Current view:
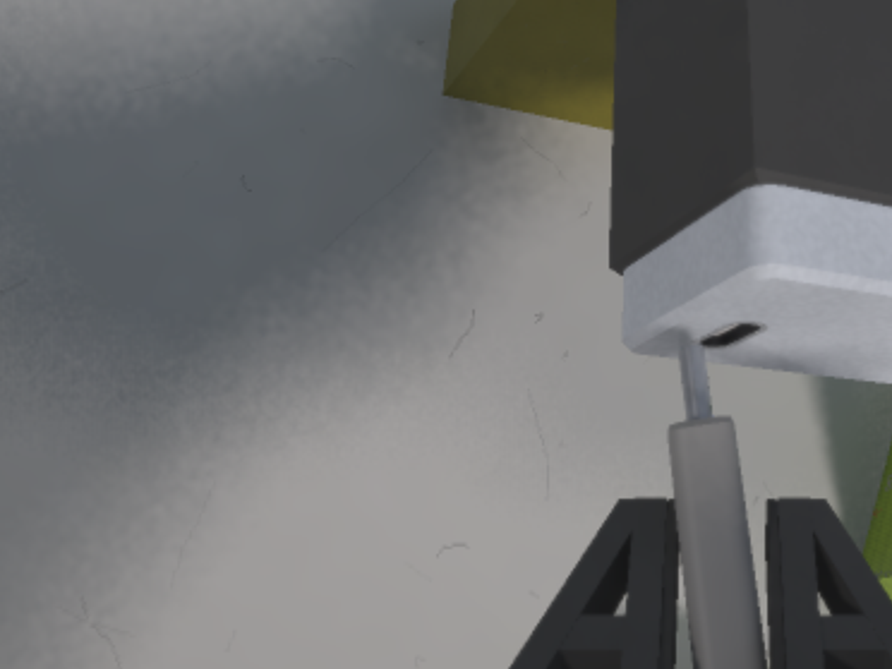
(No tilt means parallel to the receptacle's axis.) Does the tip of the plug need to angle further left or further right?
Further right
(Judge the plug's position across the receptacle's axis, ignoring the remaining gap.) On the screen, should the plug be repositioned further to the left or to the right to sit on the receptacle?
It should be repositioned further to the right.
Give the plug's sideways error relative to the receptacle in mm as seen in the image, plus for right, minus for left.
-3.8 mm
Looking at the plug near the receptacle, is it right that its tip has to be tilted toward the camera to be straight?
No
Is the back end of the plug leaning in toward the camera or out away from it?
away
